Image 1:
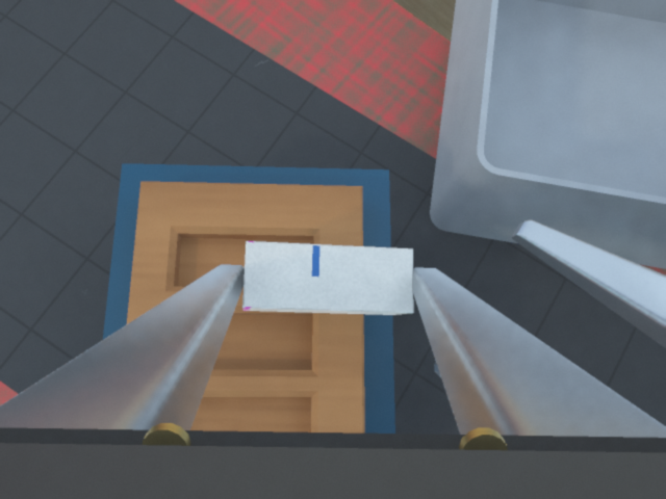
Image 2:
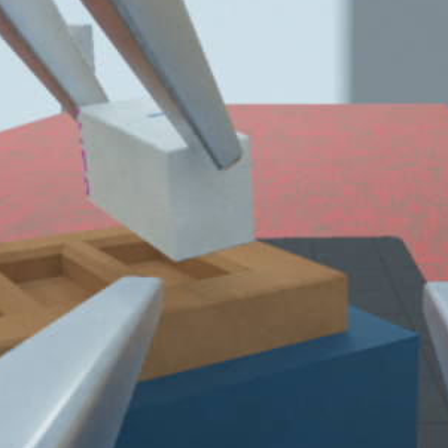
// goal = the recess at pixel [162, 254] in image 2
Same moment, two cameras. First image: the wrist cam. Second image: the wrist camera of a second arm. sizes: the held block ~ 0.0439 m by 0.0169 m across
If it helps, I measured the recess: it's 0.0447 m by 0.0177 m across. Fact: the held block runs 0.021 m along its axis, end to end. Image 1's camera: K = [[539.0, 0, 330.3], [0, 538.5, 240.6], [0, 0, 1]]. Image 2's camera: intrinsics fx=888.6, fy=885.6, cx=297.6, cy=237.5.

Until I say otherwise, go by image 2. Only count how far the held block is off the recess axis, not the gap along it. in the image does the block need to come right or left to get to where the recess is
left
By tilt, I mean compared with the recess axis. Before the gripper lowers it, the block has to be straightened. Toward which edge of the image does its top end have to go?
Right
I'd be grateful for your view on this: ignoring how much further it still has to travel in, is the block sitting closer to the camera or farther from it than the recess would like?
closer
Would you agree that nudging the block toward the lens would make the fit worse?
Yes
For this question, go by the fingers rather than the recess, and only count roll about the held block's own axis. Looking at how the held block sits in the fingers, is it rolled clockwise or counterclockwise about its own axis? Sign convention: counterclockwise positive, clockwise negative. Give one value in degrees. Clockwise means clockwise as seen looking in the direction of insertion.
-1
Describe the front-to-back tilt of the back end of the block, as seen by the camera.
Leaning toward the camera
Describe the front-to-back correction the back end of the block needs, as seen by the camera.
Leaning away from the camera
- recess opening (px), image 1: (244, 259)
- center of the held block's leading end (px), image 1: (320, 284)
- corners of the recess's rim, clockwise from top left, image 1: (176, 231), (313, 234), (313, 287), (172, 285)
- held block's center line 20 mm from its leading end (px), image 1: (330, 277)
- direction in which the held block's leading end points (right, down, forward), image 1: [-0.15, 0.16, 0.98]
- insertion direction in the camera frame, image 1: [-0.05, 0.25, 0.97]
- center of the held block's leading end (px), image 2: (165, 220)
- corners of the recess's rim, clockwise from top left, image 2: (92, 241), (155, 231), (241, 269), (170, 282)
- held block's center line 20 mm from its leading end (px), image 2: (156, 126)
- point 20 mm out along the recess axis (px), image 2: (158, 172)
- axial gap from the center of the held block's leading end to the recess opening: 14.1 mm
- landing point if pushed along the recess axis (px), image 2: (168, 285)
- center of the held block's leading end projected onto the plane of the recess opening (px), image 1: (318, 291)
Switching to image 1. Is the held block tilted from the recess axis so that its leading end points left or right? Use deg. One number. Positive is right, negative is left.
-6
